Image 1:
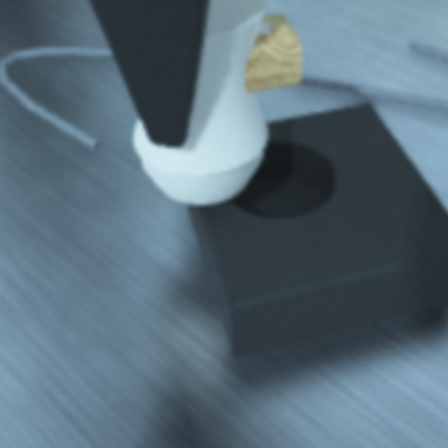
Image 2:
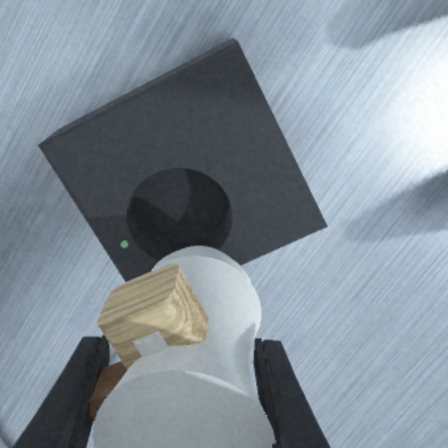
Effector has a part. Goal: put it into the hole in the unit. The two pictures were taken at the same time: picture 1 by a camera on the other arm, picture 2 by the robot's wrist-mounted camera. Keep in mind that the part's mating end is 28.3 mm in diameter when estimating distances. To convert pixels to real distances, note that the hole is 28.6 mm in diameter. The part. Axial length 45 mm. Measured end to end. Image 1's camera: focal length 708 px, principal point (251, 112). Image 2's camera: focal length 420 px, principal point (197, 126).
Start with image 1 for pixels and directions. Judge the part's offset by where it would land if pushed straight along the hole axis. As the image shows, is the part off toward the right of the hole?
No
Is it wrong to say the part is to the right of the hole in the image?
Yes
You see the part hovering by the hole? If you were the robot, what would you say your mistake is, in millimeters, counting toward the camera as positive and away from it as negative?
+1 mm
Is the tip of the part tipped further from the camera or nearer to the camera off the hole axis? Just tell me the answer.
Nearer
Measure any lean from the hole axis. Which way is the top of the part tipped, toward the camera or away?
away
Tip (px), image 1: (203, 174)
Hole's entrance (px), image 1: (278, 177)
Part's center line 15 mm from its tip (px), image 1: (200, 122)
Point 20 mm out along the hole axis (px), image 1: (279, 112)
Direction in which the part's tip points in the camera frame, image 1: [0.01, 0.84, 0.55]
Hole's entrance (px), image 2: (179, 217)
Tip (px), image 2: (200, 281)
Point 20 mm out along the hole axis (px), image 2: (175, 259)
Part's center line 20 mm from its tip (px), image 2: (194, 336)
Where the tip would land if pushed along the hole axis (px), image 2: (200, 274)
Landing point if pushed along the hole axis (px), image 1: (204, 184)
